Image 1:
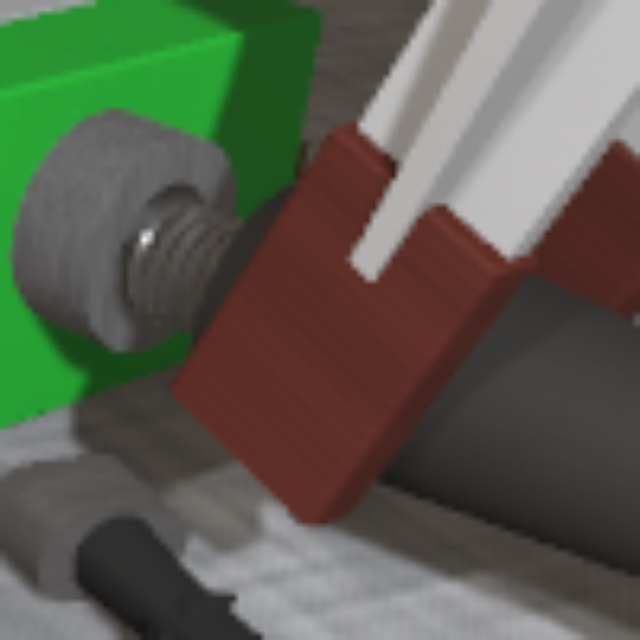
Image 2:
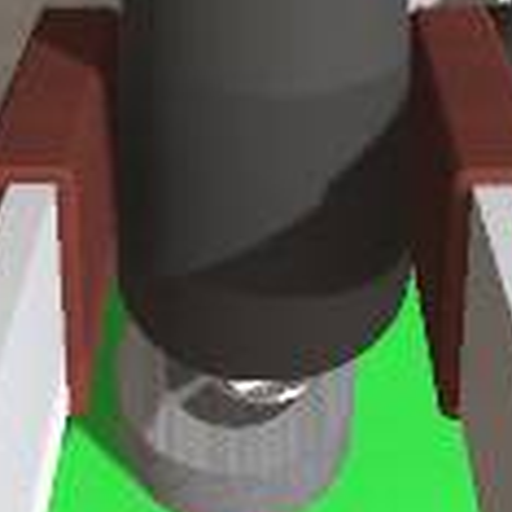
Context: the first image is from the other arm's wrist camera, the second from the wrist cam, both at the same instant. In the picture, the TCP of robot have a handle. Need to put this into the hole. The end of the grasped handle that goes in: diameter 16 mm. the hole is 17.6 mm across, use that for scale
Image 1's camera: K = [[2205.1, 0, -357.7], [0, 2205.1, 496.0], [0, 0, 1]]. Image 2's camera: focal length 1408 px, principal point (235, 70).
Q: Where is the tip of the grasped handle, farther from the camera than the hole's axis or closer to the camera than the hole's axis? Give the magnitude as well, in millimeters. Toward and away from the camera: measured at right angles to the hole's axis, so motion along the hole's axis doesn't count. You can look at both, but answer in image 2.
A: closer, 0.2 mm
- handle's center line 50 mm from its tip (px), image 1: (507, 401)
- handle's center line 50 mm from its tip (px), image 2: (263, 47)
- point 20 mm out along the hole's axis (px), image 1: (287, 298)
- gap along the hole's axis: 3.2 mm
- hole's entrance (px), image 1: (162, 247)
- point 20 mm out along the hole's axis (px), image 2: (233, 262)
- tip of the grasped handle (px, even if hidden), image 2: (262, 351)
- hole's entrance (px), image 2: (235, 365)
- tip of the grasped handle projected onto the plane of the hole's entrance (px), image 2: (262, 366)
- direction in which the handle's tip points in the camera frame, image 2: [0.01, 0.72, 0.69]
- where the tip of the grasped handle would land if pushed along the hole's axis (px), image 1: (146, 250)
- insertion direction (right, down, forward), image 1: [-0.62, -0.40, 0.68]
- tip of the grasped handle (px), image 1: (165, 258)
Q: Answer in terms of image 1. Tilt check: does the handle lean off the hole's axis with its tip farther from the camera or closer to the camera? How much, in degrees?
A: 0°
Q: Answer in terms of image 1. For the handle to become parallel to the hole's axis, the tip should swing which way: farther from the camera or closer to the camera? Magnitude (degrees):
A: 0°
